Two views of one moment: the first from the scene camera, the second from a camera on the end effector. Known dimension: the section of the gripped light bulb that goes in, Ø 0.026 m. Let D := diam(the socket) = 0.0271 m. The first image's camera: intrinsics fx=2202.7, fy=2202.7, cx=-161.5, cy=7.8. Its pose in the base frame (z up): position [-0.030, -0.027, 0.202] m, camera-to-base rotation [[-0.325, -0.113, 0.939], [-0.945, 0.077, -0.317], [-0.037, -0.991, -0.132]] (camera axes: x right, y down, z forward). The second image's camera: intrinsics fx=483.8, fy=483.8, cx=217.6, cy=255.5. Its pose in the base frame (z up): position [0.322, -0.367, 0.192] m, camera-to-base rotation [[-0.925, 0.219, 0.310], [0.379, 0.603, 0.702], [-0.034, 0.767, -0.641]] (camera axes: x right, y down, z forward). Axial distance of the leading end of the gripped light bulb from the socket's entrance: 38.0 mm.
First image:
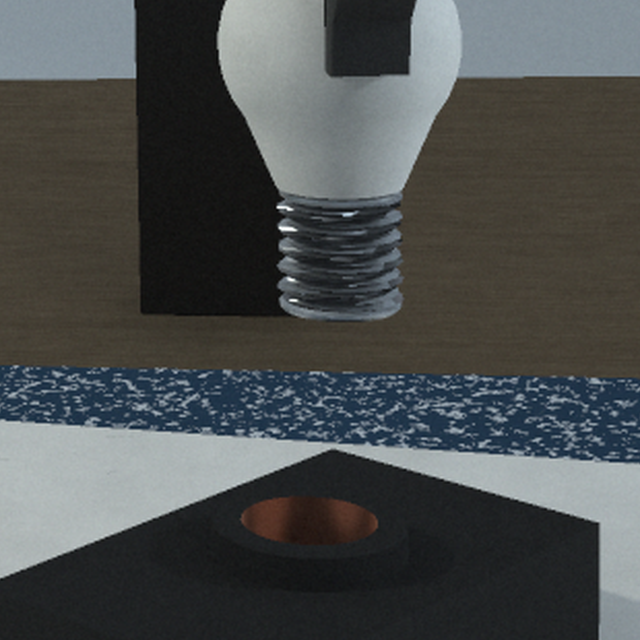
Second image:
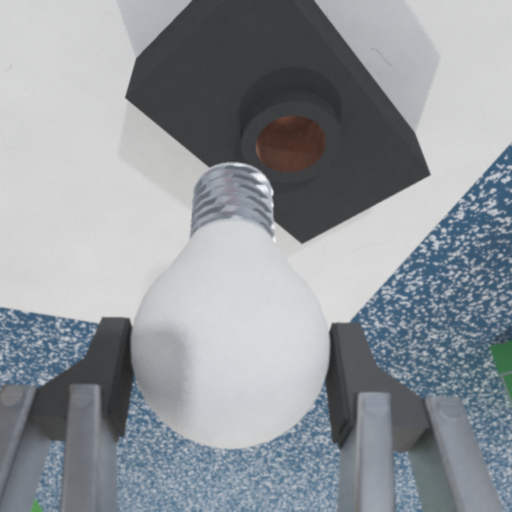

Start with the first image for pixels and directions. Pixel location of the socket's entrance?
(309, 520)

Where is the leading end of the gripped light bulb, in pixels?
(340, 306)

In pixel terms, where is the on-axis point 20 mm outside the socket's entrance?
(308, 424)

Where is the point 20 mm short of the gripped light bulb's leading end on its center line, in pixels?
(339, 213)

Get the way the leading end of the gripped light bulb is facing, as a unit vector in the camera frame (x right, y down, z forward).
[0.04, 0.99, 0.13]

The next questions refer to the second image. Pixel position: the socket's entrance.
(290, 145)

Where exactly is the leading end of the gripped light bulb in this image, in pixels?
(232, 191)

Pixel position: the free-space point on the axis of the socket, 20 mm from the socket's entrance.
(294, 179)

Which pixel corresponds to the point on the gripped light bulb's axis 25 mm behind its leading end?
(231, 249)

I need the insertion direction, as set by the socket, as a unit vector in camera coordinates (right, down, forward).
[0.03, -0.77, 0.64]

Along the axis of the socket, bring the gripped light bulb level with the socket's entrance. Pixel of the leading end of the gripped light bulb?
(234, 122)

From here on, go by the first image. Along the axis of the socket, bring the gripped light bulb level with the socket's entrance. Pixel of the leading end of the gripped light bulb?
(341, 481)

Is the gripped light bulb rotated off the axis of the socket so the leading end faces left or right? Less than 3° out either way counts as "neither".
neither

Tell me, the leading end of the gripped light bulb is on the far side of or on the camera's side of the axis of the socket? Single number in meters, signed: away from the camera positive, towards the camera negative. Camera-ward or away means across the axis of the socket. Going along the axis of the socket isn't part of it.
+0.024

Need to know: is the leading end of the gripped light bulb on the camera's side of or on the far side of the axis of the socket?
Far side
